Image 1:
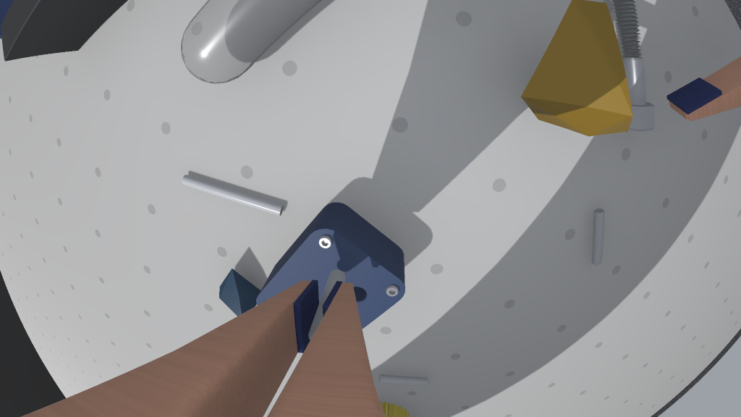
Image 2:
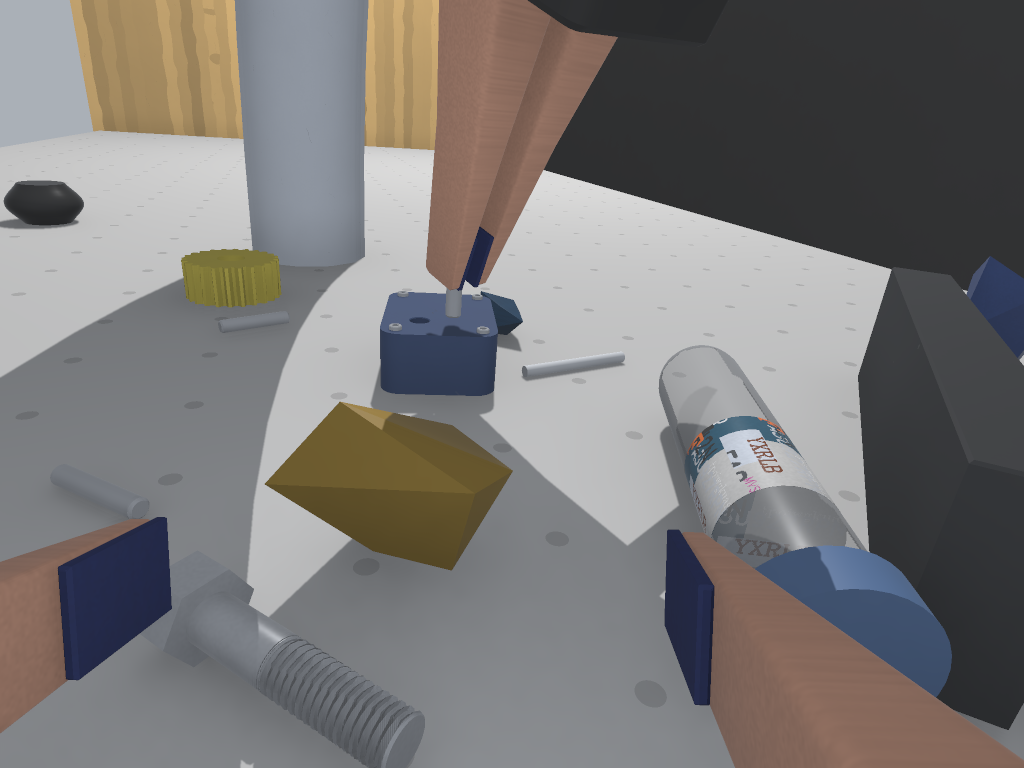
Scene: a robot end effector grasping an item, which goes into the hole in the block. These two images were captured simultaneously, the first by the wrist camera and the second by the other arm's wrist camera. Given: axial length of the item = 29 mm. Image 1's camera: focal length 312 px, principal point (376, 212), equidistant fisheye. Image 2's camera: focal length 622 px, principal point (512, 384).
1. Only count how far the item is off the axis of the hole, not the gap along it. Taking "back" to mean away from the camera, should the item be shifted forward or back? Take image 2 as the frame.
back
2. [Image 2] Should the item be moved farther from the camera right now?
Yes
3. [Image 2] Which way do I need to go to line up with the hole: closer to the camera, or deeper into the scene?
Deeper into the scene.
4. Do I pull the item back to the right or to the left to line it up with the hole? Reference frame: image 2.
left
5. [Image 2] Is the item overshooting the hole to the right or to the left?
right
